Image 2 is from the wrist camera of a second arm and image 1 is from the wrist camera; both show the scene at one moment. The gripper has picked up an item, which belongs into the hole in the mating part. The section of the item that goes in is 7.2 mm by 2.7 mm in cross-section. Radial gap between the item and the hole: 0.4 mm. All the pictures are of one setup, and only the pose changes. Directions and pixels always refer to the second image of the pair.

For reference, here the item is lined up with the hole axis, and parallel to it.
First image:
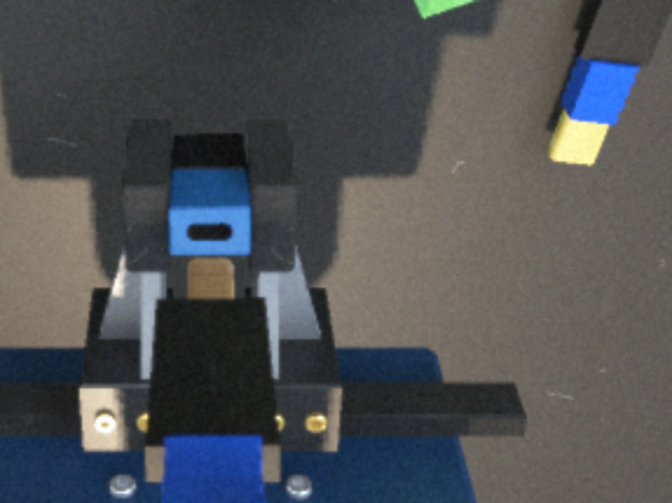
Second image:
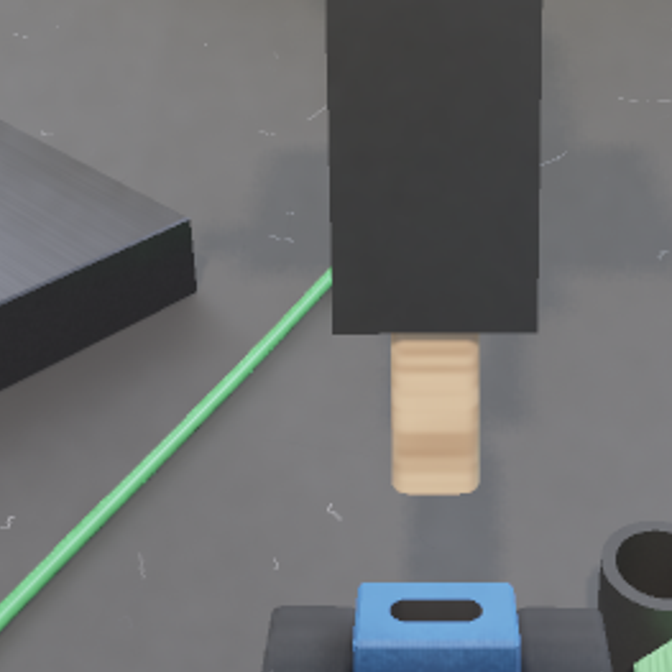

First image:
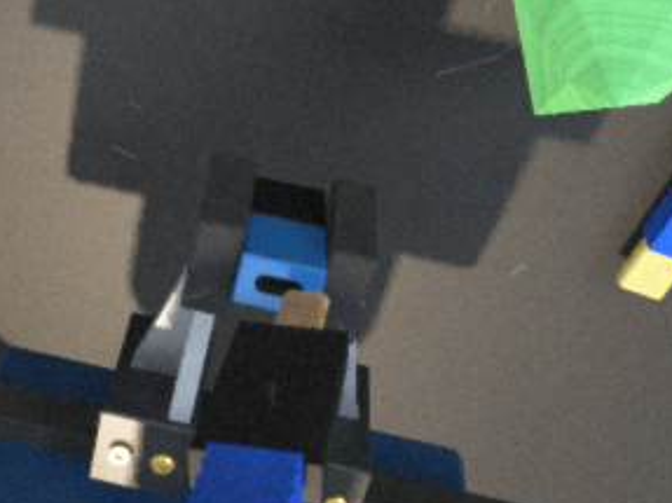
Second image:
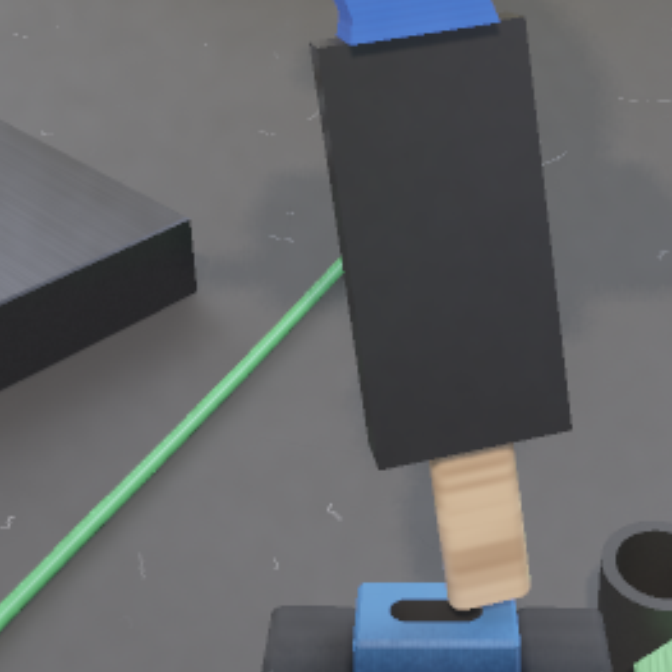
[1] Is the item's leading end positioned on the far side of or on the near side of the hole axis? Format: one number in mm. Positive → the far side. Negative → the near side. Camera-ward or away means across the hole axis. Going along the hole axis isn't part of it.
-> 0
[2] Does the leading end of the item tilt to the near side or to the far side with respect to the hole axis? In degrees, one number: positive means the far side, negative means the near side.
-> -1
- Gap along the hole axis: 1 mm

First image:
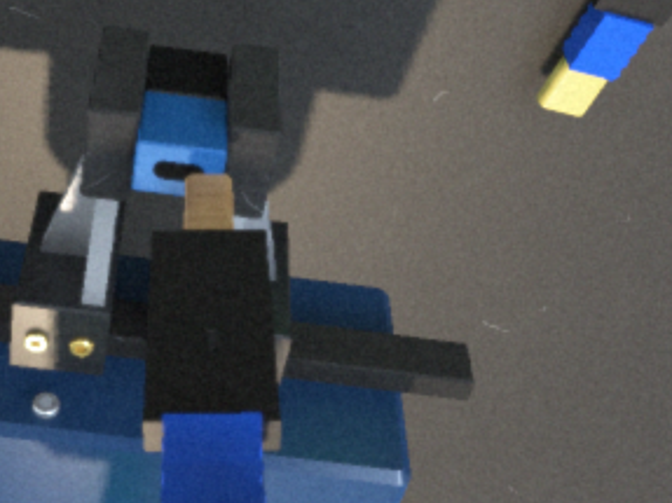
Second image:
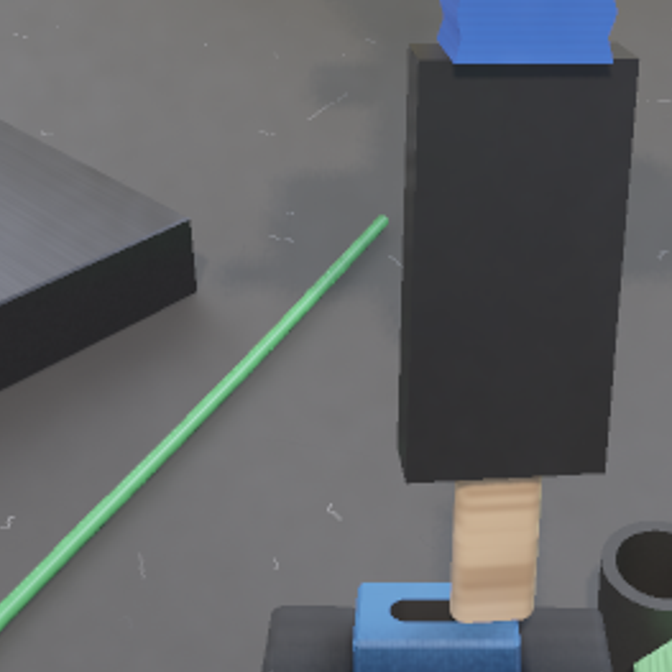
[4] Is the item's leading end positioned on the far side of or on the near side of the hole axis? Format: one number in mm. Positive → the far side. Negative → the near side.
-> -1
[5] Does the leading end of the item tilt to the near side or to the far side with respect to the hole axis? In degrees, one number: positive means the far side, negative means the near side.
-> 4
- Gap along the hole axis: 0 mm
